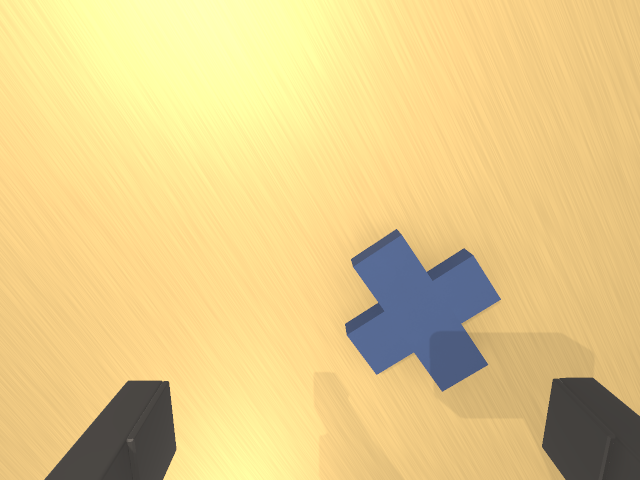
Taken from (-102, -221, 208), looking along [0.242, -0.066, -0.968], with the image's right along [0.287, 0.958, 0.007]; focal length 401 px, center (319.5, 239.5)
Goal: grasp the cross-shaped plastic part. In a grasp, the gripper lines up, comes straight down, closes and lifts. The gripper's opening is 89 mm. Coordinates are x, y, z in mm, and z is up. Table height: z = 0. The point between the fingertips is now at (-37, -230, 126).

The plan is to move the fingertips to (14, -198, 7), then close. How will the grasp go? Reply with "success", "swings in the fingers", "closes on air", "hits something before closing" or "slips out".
success

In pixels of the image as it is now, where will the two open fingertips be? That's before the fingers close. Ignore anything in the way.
(338, 332) and (499, 331)

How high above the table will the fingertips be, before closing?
7 mm

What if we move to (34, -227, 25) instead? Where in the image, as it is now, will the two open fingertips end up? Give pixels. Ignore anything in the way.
(296, 394) and (466, 393)

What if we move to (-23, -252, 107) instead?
(144, 431) and (445, 429)

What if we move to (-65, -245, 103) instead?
(112, 292) and (432, 290)

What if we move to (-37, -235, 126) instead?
(154, 420) and (526, 417)
